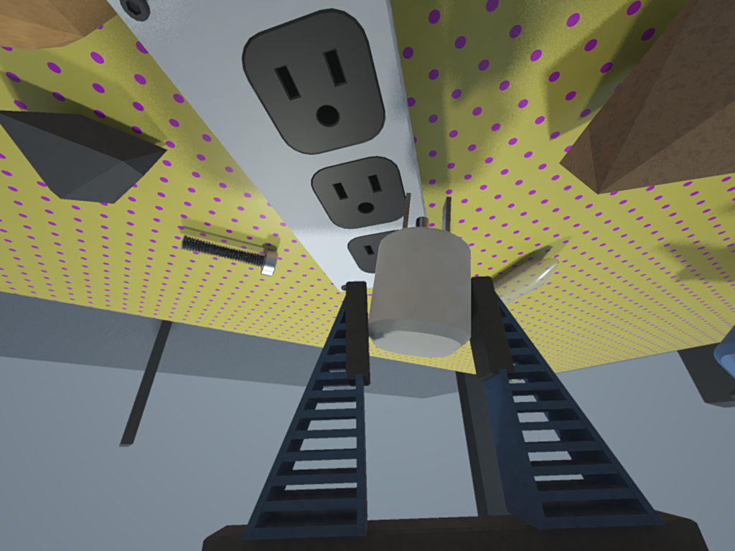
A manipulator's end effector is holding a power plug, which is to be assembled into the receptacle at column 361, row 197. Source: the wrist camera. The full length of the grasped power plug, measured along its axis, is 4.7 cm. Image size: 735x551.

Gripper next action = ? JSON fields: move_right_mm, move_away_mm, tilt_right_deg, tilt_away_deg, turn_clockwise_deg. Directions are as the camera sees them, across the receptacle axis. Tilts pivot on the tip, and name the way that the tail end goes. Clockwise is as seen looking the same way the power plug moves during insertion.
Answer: {"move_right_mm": -21.9, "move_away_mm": 0.7, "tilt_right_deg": 10, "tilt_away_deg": -5, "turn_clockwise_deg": -15}

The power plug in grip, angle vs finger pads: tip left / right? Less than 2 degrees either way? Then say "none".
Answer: Right

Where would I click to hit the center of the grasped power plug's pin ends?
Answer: (425, 209)

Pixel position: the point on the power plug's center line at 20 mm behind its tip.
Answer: (421, 261)

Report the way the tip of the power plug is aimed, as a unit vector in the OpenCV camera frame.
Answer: [0.14, -0.90, 0.42]

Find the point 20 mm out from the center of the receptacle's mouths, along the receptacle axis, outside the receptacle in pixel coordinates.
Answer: (362, 242)

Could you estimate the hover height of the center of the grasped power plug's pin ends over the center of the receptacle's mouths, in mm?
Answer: 9

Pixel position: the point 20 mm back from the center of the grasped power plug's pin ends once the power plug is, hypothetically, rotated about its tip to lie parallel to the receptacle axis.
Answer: (432, 258)

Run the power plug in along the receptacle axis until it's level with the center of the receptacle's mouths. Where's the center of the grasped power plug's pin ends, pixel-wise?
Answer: (422, 190)
